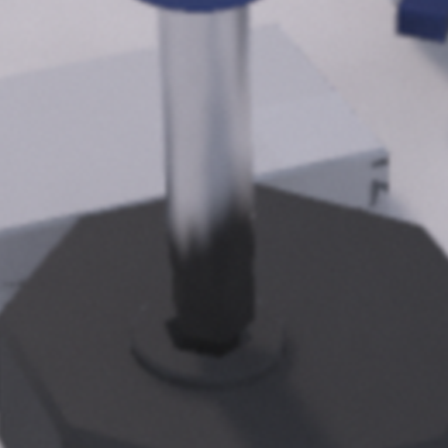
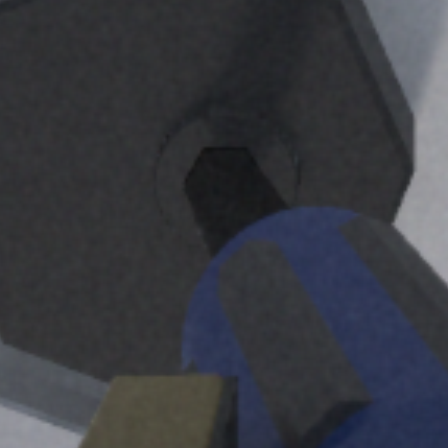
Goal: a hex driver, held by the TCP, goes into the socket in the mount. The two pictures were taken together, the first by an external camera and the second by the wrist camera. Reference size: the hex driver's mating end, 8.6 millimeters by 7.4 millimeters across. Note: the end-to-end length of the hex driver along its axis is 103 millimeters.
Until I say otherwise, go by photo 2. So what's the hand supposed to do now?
Swing the hex driver's back end 10° to the left and 13° away from the viewer, pivoting on its tip. Move the hex driver 0.8 mm away from the viewer. Then slide it straight in.
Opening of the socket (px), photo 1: [207, 331]
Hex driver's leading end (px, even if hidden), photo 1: [214, 314]
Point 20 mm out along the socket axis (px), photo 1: [210, 164]
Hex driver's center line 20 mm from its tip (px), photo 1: [209, 185]
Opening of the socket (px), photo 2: [225, 183]
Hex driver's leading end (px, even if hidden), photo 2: [222, 185]
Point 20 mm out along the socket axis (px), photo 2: [204, 266]
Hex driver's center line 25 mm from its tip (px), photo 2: [255, 242]
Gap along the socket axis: 2.5 mm
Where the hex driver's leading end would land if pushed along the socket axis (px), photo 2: [225, 175]
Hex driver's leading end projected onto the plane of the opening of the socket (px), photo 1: [213, 334]
